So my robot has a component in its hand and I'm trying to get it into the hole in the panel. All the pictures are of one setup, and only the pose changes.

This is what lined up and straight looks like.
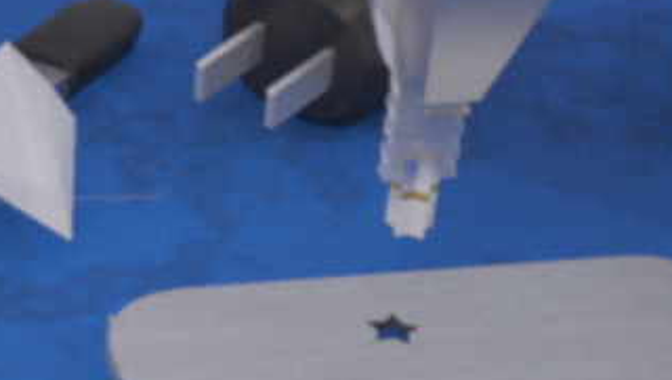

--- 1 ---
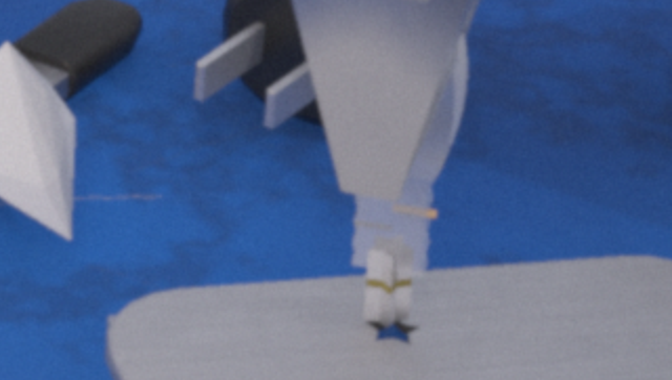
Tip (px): (385, 315)
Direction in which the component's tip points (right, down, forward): [0.06, 0.81, 0.58]

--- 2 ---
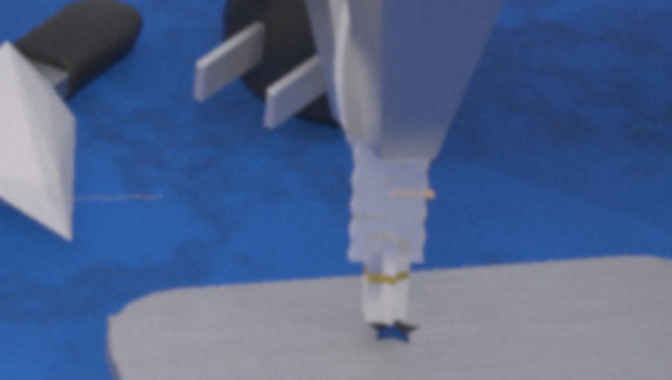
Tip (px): (382, 317)
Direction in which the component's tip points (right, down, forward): [0.01, 0.94, 0.34]

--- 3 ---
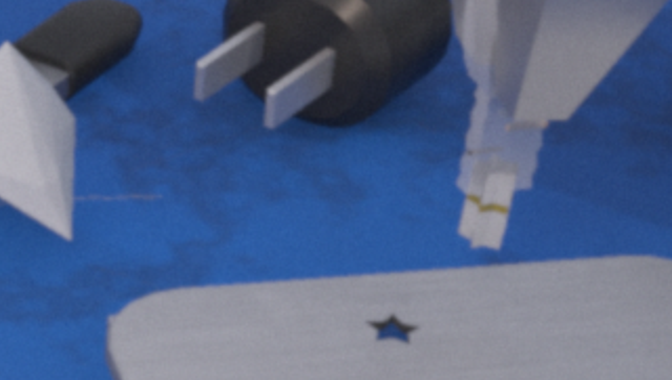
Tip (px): (481, 238)
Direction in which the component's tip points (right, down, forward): [-0.05, 0.81, 0.58]

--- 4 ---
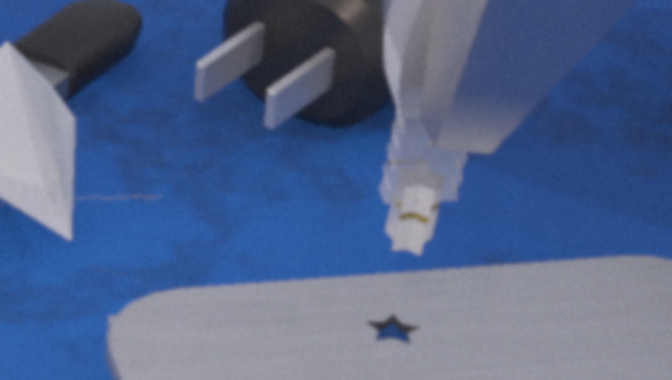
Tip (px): (407, 240)
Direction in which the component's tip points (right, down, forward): [-0.01, 0.69, 0.72]

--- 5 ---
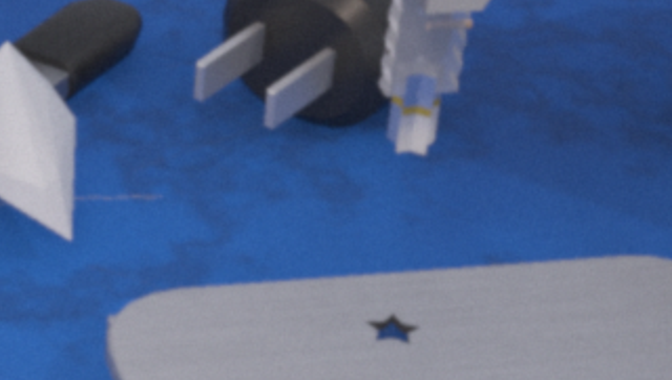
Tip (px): (410, 143)
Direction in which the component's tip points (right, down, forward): [-0.01, 0.82, 0.57]

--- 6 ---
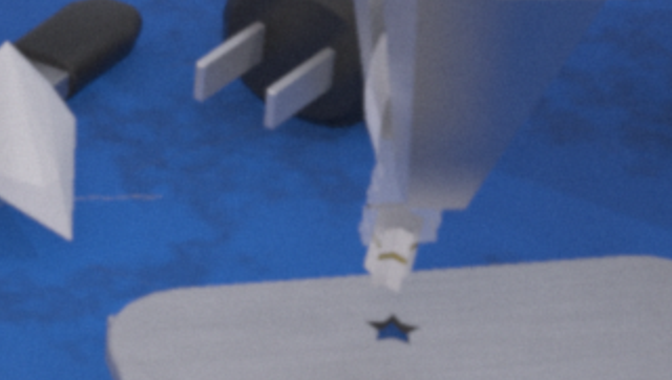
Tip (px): (386, 276)
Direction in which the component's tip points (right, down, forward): [-0.02, 0.63, 0.77]

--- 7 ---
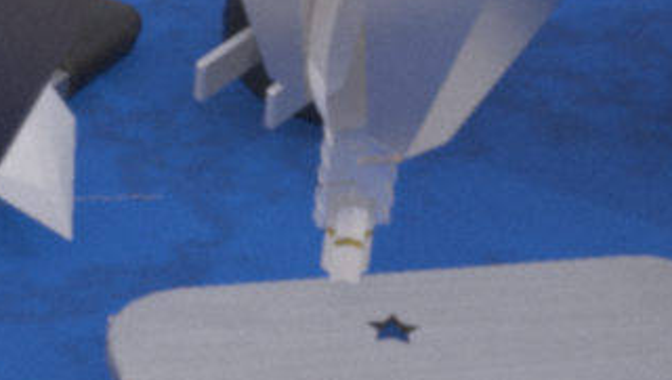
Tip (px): (343, 272)
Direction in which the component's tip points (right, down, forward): [-0.01, 0.82, 0.57]
